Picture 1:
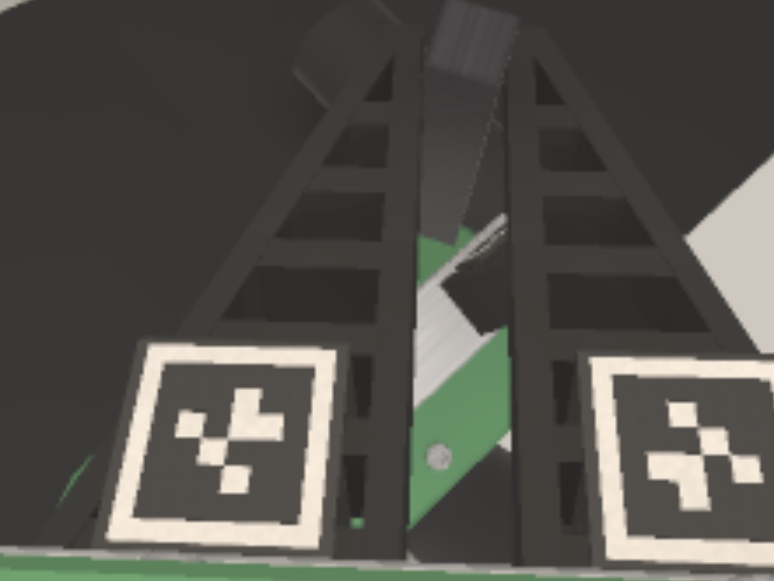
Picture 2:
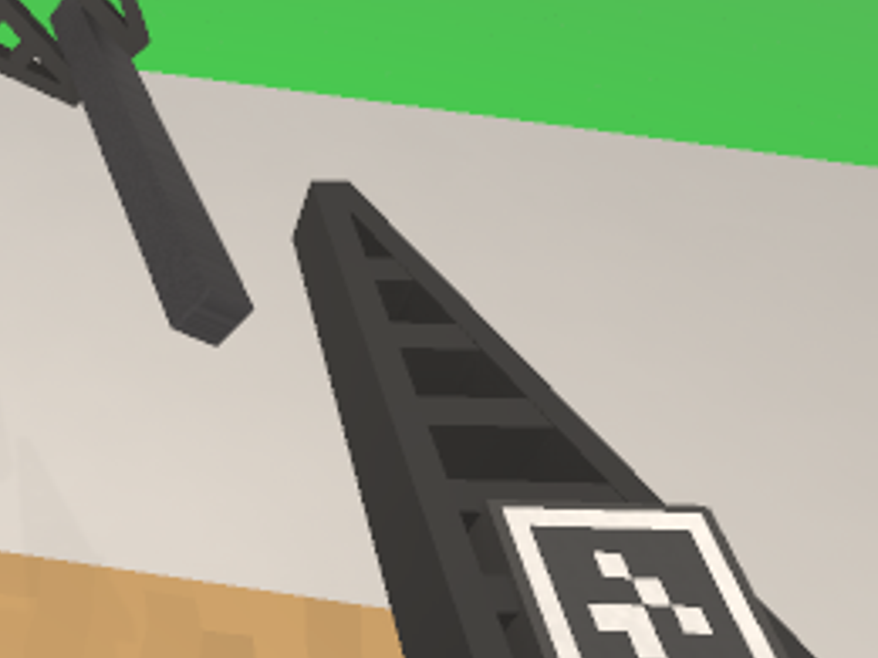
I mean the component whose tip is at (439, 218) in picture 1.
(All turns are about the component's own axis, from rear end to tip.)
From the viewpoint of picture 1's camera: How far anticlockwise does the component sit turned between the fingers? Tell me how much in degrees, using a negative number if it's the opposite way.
-16

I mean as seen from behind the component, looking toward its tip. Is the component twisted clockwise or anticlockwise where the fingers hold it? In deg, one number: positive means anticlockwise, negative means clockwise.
-16
